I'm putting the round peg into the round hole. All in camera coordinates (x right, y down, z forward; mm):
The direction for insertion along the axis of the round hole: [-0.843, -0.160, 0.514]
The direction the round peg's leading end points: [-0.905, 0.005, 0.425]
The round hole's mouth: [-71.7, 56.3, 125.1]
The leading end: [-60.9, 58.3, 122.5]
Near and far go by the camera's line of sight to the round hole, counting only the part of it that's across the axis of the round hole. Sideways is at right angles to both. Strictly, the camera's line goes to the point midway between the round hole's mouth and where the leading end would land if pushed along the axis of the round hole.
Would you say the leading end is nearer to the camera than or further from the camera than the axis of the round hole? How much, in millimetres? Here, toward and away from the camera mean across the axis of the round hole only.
3 mm further

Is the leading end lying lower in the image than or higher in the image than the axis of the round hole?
higher

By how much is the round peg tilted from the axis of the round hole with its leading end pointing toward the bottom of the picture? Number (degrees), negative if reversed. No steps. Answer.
11
